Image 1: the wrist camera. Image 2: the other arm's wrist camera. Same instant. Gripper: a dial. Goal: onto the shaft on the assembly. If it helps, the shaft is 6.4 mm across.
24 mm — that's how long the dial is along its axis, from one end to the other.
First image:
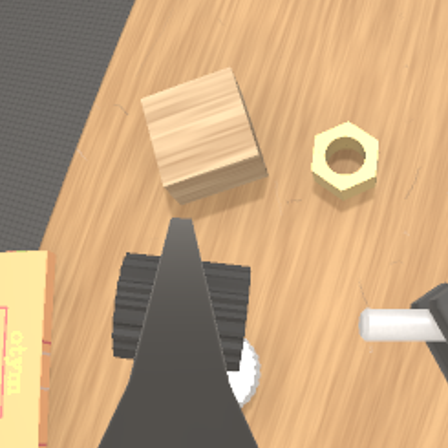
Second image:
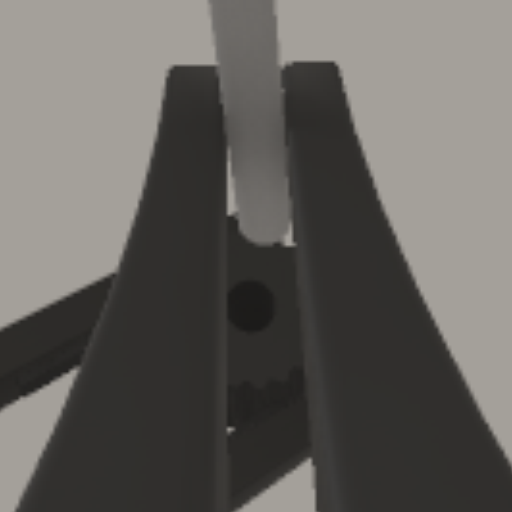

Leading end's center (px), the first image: (244, 319)
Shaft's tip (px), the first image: (361, 324)
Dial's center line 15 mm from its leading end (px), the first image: (166, 310)
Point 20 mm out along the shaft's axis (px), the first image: (260, 323)
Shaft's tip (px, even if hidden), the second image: (265, 222)
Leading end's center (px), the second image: (250, 305)
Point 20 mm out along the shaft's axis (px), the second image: (273, 298)
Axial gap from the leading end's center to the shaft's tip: 23.2 mm
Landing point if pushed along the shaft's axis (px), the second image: (239, 219)
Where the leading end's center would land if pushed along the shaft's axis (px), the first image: (364, 321)
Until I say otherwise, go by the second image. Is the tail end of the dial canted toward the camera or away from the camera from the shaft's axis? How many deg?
Away, 6 degrees
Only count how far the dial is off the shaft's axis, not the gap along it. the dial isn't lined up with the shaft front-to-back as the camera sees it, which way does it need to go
forward, toward the camera
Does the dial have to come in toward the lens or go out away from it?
in
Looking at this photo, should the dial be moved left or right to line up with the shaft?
It should be moved right.
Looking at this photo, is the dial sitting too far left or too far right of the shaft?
It's sitting too far left.
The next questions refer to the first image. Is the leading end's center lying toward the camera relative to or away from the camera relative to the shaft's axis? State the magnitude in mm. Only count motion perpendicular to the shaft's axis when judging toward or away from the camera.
Toward, 3.1 mm
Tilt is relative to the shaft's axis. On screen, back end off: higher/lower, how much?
Higher, 6°
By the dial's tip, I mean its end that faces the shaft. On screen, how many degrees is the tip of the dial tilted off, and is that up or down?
6°, down
